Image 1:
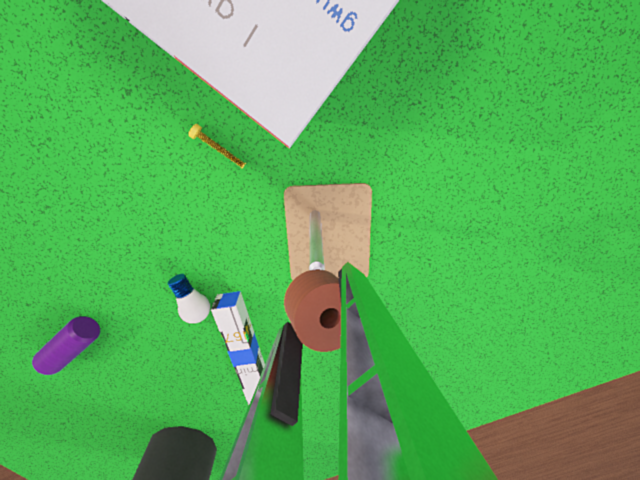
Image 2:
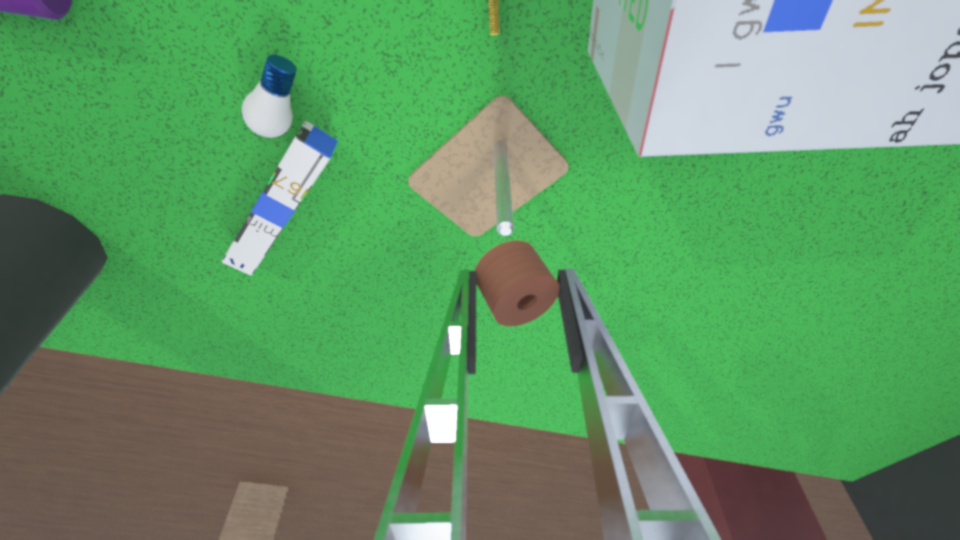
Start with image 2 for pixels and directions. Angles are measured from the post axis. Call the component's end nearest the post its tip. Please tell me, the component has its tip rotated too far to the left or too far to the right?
Too far to the left.

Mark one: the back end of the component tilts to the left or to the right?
right

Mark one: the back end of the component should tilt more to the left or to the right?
left

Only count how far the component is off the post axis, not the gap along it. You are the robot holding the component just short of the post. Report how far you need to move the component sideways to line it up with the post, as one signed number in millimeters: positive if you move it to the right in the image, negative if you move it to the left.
+1.0 mm

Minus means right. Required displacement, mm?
-1.0 mm

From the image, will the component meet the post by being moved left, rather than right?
No

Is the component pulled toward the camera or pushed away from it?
pulled

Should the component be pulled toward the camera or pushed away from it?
pushed

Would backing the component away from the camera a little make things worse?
No

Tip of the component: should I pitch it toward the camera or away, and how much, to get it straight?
Away, 4°

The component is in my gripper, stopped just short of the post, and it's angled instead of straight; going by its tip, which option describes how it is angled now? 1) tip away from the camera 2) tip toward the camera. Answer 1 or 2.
2
